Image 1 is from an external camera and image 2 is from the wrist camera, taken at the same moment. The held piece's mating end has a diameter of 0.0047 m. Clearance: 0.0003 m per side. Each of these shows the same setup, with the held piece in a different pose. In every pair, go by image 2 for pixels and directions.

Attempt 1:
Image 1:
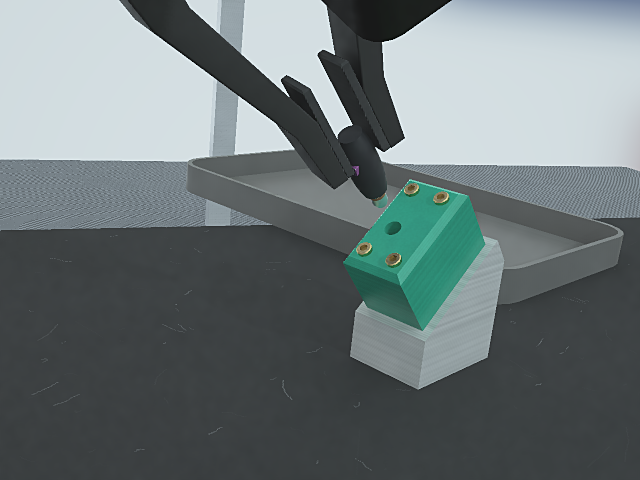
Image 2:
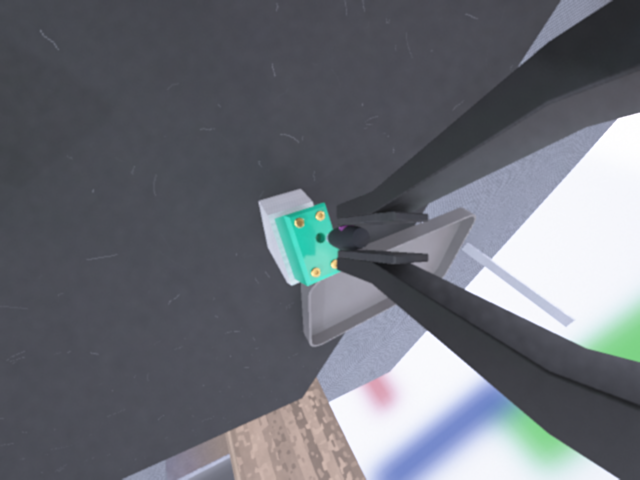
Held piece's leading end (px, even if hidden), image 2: [329, 237]
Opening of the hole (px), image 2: [320, 237]

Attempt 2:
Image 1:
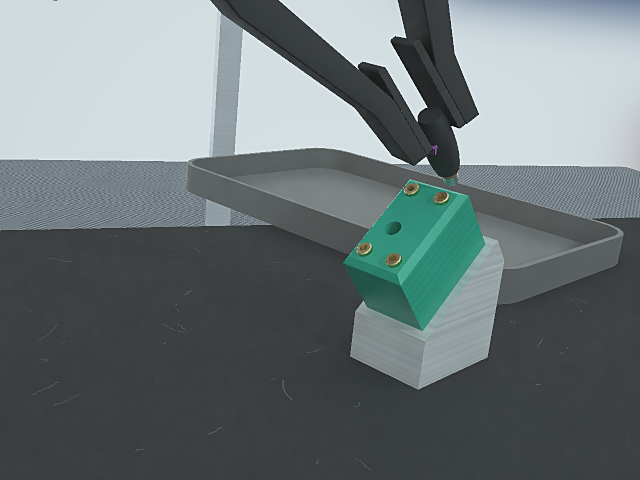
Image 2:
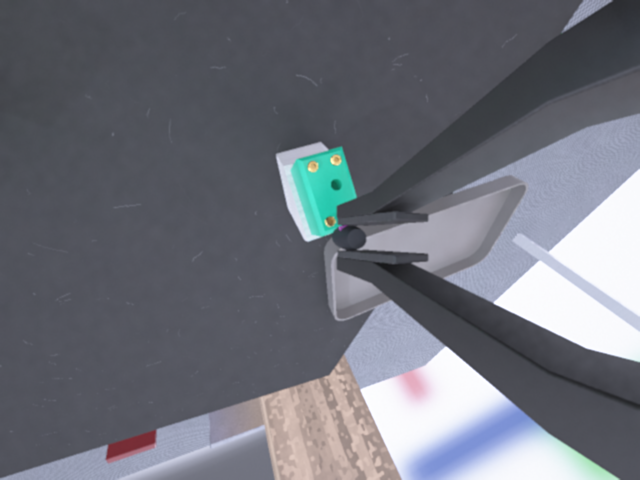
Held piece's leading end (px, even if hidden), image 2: [336, 235]
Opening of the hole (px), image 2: [336, 184]

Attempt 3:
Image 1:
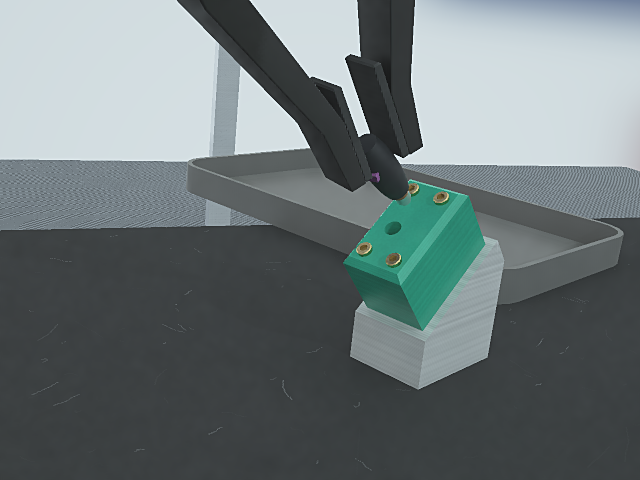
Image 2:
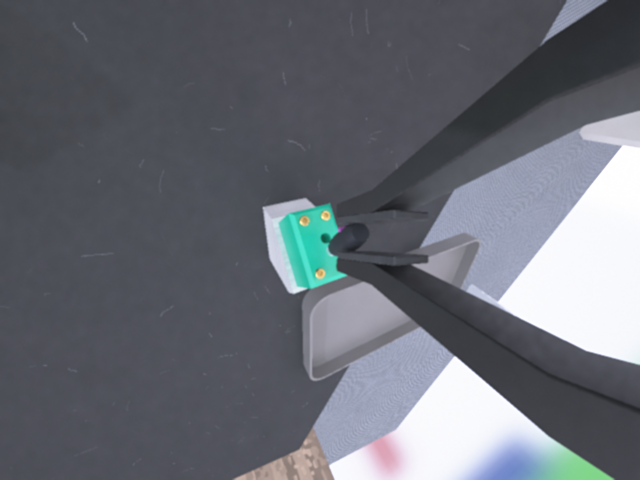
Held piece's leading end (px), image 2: [330, 251]
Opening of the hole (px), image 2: [325, 238]
